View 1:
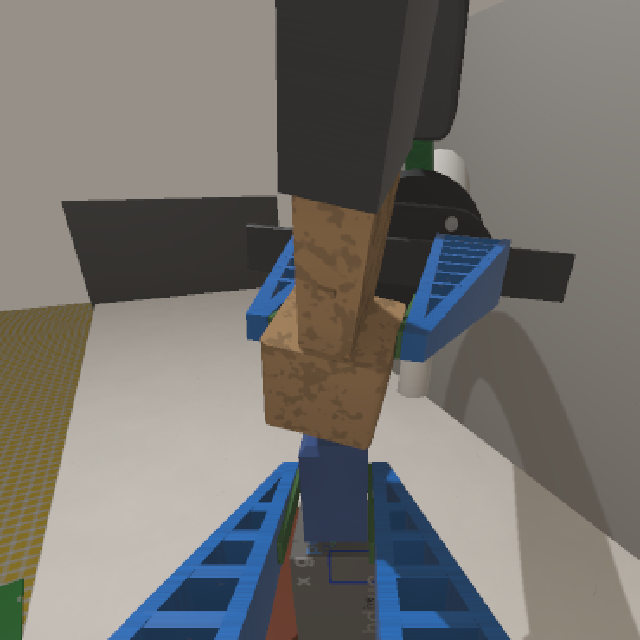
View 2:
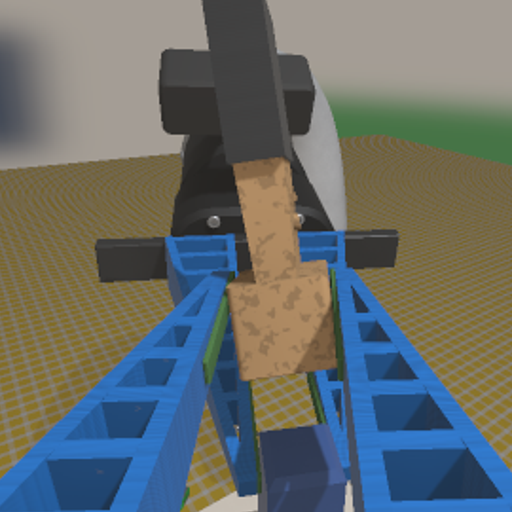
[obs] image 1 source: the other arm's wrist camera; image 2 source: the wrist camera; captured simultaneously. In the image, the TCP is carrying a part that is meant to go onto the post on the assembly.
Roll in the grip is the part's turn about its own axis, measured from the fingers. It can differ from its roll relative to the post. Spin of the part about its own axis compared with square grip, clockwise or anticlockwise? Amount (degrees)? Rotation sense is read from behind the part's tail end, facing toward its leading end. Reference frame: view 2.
Clockwise, 1°

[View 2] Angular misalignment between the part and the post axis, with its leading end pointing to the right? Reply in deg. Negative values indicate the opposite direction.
11

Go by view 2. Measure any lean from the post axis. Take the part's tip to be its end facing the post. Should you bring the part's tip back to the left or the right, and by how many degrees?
The left, 11°

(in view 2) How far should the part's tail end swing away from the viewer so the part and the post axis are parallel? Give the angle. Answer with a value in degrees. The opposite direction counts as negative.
-17

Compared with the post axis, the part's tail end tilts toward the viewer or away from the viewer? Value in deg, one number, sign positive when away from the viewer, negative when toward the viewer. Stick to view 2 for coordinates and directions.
17

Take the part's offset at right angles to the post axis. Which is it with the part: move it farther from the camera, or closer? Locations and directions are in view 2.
Move it closer to the camera, 12.2 mm.

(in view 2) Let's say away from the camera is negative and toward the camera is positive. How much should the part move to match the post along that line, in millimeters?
+12.2 mm

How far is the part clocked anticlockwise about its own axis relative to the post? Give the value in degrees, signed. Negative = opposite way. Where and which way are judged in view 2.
-12

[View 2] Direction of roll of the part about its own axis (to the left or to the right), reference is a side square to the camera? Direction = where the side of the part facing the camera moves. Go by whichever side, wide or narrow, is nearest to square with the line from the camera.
Left
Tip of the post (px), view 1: (334, 432)
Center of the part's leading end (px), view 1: (330, 400)
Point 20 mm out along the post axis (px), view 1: (332, 357)
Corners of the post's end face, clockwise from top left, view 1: (311, 419), (360, 419), (360, 445), (306, 445)
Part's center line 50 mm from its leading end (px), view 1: (358, 132)
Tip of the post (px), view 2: (300, 449)
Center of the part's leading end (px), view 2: (293, 357)
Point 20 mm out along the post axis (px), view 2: (304, 373)
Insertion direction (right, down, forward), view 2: [-0.05, 0.94, 0.33]
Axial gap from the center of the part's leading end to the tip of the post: 15.0 mm
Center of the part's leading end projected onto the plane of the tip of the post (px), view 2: (291, 409)
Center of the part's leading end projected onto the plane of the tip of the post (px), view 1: (332, 459)
